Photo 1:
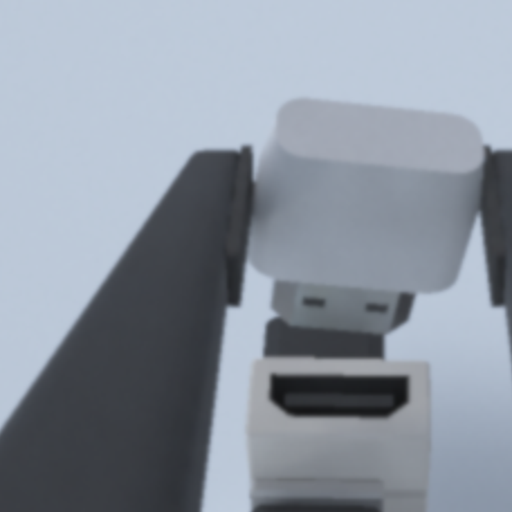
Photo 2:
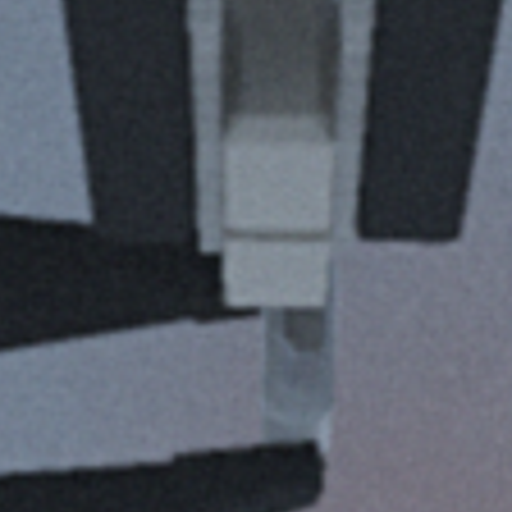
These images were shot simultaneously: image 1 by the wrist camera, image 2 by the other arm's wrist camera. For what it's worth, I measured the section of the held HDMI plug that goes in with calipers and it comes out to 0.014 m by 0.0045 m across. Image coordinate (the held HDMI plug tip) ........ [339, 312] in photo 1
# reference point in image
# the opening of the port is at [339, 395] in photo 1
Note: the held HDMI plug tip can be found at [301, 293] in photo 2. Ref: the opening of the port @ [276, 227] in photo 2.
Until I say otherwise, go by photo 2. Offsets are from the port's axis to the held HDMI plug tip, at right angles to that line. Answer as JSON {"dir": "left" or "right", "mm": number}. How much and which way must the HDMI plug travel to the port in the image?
{"dir": "left", "mm": 2.6}
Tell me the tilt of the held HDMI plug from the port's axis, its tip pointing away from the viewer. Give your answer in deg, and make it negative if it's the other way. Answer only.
-9
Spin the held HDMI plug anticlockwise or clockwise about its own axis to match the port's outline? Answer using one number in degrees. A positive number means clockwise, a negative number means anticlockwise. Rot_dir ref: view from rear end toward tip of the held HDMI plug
1
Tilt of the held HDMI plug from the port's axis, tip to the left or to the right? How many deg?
0°
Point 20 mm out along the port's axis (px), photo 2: [274, 346]
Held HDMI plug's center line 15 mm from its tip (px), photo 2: [298, 357]
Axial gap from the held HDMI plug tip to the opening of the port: 10.5 mm
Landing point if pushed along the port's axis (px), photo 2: [303, 227]
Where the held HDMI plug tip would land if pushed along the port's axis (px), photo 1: [340, 373]
